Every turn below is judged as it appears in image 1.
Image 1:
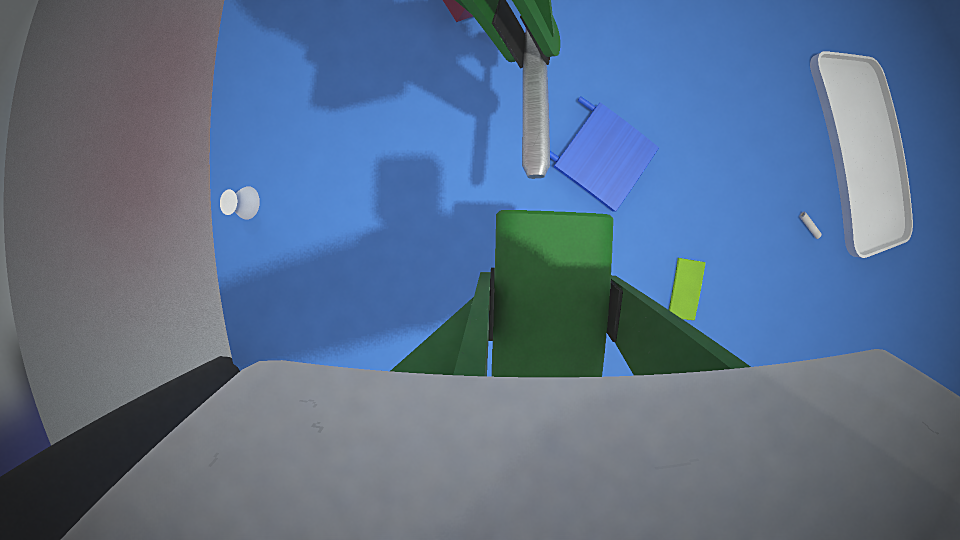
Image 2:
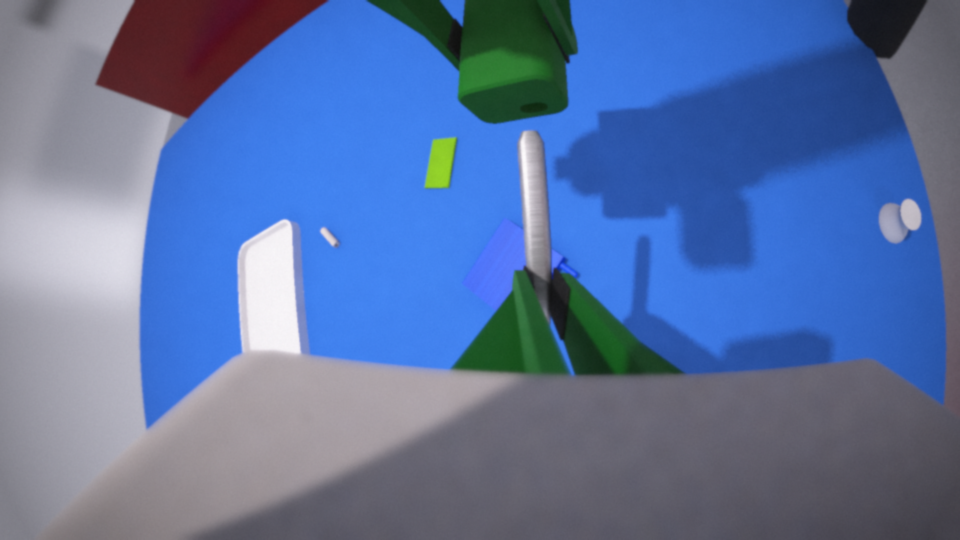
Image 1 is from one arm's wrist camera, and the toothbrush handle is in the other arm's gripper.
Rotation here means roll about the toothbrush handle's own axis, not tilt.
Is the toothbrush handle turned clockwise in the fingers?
yes
